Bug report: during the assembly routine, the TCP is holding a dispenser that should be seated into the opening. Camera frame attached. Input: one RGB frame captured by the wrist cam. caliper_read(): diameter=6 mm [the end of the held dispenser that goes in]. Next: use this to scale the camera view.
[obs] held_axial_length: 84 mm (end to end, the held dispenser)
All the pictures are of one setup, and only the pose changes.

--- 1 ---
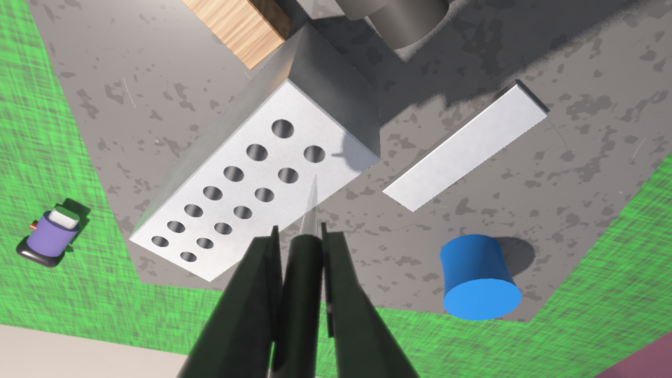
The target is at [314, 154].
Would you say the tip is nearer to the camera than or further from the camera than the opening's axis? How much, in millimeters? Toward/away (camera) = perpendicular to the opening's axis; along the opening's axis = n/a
0.1 mm further
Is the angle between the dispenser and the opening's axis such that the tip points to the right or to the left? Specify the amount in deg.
1° left
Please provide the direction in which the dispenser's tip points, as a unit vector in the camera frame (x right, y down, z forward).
[0.04, -0.68, 0.74]
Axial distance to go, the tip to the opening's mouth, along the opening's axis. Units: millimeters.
11.8 mm

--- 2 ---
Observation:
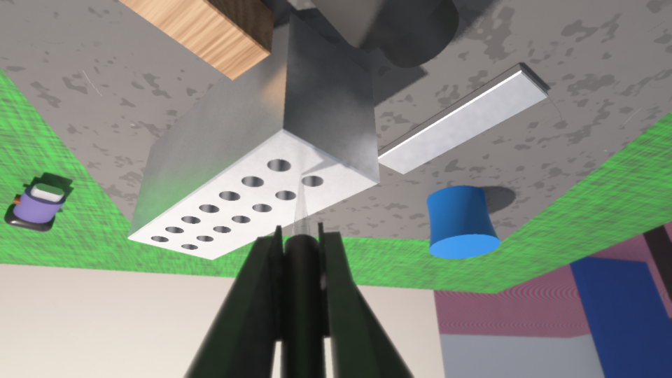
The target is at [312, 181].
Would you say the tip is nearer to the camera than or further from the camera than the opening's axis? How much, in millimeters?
4.4 mm nearer
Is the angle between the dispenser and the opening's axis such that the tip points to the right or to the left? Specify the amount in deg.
2° left
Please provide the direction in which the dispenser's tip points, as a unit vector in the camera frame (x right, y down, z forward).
[-0.07, -0.66, 0.75]
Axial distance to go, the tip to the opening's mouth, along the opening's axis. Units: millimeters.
1.0 mm

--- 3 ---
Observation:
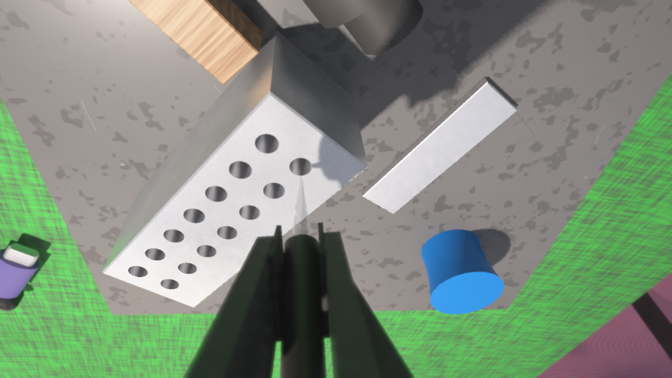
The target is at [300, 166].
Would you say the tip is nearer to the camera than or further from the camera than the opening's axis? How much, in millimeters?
0.0 mm
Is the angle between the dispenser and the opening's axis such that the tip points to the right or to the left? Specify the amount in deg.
0°
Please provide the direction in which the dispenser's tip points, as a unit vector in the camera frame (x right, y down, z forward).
[-0.07, -0.66, 0.75]
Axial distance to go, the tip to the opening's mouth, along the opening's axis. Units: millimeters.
5.8 mm

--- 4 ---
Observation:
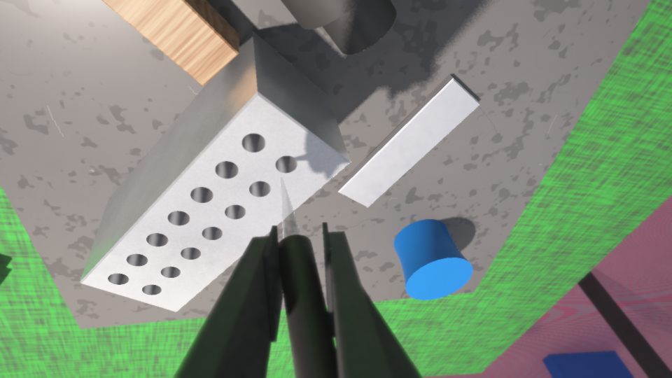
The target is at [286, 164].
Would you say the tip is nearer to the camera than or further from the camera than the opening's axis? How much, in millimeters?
2.1 mm nearer
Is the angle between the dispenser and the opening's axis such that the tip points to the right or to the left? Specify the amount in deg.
2° left
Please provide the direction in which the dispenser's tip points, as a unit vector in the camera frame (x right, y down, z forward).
[-0.22, -0.65, 0.72]
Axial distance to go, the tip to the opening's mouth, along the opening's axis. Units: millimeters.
9.9 mm

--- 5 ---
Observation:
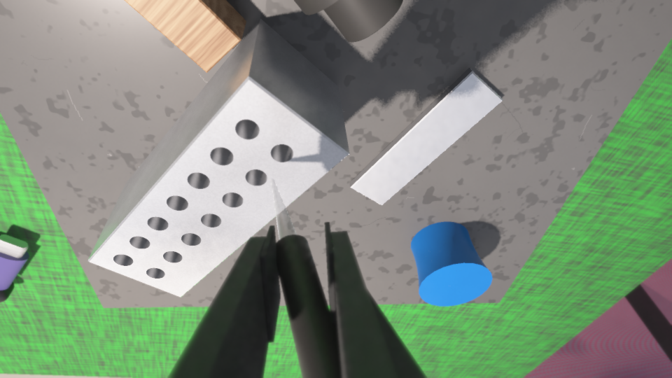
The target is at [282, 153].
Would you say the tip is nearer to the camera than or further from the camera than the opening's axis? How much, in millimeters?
3.9 mm further
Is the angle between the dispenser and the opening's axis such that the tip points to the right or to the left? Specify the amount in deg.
12° left
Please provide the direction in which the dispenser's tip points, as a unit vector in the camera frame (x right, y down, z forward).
[-0.28, -0.63, 0.72]
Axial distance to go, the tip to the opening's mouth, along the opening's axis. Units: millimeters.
10.8 mm
